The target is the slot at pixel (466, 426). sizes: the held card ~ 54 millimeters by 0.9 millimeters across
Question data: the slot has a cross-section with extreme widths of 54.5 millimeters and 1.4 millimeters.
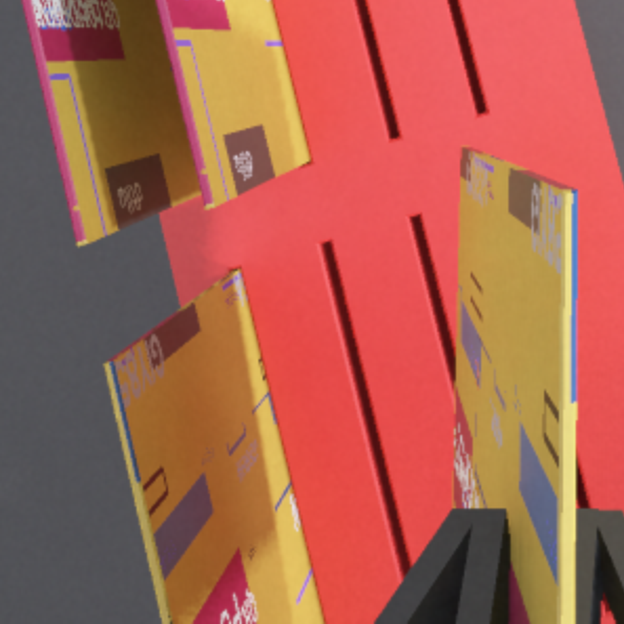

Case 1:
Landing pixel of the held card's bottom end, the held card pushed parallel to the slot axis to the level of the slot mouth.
(471, 345)
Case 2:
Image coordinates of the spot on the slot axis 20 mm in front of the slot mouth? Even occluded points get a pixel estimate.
(456, 473)
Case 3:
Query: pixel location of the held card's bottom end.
(459, 397)
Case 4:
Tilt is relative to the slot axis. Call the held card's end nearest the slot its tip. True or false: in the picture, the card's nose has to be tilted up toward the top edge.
True
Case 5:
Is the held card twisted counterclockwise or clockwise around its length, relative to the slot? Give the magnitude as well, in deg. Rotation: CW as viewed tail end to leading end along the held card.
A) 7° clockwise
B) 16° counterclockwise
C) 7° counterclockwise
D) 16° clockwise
D
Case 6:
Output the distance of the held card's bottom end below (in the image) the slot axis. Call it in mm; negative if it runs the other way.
-9.9
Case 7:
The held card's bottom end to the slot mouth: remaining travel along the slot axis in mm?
Hard to tell from nearly end-on: about 18 to 38 mm. A side view would settle it.
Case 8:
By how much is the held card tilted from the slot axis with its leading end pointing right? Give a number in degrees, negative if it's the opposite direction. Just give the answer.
-7
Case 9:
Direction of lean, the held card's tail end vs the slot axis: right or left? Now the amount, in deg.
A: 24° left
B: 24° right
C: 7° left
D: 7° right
D
